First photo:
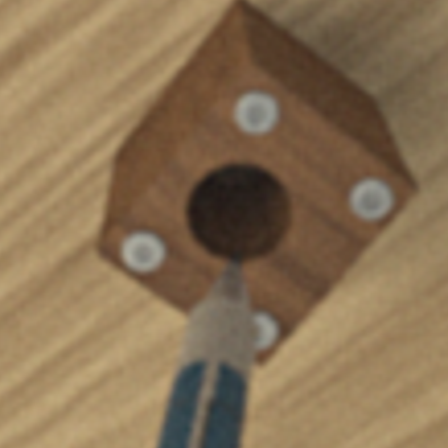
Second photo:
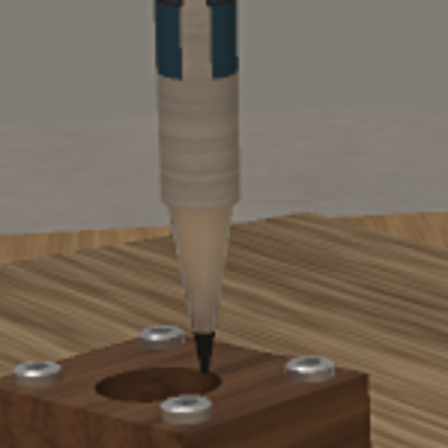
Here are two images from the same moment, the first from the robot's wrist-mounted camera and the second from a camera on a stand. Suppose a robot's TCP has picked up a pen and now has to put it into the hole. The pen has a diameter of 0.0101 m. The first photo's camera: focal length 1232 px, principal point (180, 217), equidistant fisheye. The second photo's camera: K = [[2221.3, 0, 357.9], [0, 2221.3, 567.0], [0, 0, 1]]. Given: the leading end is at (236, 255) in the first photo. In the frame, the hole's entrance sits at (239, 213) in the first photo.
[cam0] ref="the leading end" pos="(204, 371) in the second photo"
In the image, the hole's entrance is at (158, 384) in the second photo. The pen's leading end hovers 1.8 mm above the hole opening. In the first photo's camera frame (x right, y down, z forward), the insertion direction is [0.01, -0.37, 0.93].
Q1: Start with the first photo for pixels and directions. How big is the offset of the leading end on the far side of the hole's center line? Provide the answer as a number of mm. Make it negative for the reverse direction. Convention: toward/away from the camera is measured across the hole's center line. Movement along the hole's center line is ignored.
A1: 6.3
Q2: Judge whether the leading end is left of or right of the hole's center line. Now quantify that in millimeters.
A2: Left, 0.9 mm
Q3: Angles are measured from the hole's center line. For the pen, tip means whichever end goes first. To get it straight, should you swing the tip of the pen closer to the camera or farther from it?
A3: farther
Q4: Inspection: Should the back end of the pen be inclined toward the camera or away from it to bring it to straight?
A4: The back end should be inclined 2° toward the camera.
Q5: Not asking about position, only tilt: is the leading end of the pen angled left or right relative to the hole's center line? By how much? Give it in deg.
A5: Right, 7 degrees
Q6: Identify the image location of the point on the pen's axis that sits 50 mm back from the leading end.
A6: (201, 436)
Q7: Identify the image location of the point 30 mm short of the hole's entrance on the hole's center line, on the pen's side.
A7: (246, 295)
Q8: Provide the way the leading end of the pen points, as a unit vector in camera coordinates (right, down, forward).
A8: [0.13, -0.41, 0.90]
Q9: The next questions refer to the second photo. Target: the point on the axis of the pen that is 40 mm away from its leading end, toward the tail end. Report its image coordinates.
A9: (197, 70)
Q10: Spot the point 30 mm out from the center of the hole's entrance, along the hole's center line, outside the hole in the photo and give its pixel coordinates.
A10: (143, 157)
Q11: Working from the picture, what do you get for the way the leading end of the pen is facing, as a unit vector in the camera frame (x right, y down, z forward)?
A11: [-0.01, 0.89, 0.46]
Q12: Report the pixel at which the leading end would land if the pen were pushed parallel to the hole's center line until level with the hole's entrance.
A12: (205, 384)
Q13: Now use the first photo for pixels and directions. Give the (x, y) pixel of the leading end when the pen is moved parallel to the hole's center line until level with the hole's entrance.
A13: (236, 250)
